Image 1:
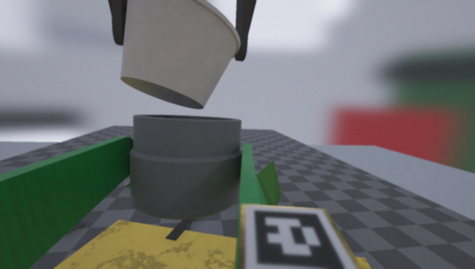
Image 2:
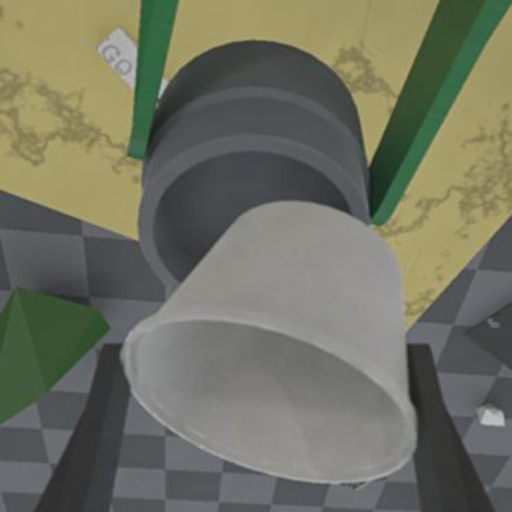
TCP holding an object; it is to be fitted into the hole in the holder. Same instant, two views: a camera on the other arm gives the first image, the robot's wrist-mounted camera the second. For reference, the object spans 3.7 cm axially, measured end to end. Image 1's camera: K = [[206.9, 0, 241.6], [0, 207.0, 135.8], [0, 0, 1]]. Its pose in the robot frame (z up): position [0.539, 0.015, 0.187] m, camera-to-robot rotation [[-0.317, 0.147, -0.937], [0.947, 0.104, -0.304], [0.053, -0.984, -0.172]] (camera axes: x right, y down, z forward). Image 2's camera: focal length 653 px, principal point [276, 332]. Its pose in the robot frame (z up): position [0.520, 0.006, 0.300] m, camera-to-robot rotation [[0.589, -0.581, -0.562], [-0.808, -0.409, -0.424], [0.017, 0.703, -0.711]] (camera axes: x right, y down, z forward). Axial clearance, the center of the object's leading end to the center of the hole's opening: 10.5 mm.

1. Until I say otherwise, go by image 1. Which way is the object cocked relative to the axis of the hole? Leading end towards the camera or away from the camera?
Towards

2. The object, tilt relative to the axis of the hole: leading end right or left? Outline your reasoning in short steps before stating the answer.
Leading end at [164, 95]
30 mm back along its center line: [182, 41]
If it were straight, that would be at [165, 33]
The difference has a component of 17.5 px right
At about 2.11 px/mm, that's 17.5 / 2.11 = 8.3 mm
Its rear end leans asin(8.3 / 30) = 16° that way, so its leading end points left
Answer: Left

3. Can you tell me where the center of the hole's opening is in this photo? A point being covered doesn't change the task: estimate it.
[190, 117]

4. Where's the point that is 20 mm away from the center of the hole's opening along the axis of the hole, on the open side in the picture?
[191, 78]

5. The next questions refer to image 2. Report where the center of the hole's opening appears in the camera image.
[254, 239]

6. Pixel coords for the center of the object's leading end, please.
[311, 270]

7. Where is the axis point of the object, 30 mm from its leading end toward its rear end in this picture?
[273, 381]

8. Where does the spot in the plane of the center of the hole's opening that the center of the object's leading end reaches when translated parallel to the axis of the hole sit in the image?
[309, 240]

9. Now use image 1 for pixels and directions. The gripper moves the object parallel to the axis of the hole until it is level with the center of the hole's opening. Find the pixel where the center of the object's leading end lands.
[164, 116]

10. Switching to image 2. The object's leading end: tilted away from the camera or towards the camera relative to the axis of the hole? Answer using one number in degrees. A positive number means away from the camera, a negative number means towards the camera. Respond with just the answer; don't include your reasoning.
-7

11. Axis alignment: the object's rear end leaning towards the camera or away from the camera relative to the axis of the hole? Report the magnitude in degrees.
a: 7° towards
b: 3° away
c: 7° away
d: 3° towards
c
